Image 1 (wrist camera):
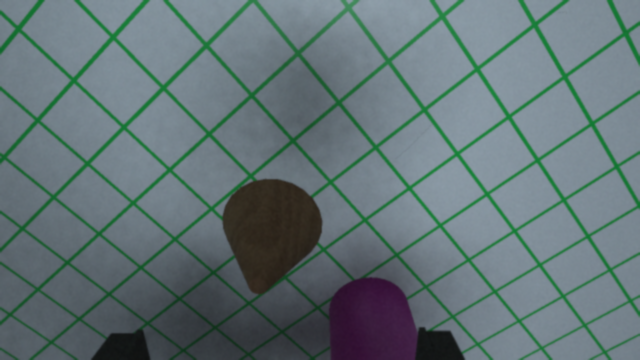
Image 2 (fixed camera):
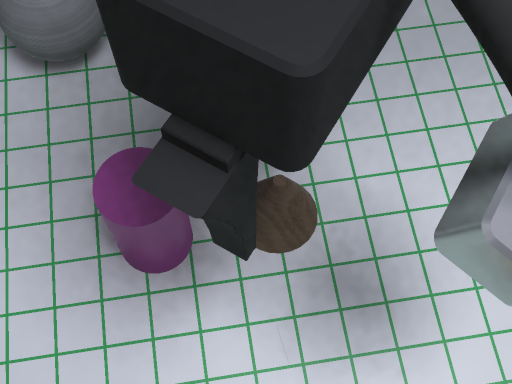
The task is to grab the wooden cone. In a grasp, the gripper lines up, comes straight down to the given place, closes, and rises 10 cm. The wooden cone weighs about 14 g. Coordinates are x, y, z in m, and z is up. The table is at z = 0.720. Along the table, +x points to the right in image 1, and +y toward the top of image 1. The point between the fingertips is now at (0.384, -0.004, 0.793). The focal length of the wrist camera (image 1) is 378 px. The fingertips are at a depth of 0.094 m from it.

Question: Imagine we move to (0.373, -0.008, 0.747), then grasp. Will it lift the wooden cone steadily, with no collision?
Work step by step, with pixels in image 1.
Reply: Open fingertips: (172, 259) and (354, 257)
Their height above the table: 0.027 m
Way in: clear.
The fingers overlap it by 0.014 m from their tips.
Width at the pads: 0.017 m
Once gripped, the pads press on it about 25° from head-on.
Weight: about 14 g
Center of mass: (269, 239), 0.001 m horizontally from the middle of where it's gripped
The pads can hold that.
Answer: Yes
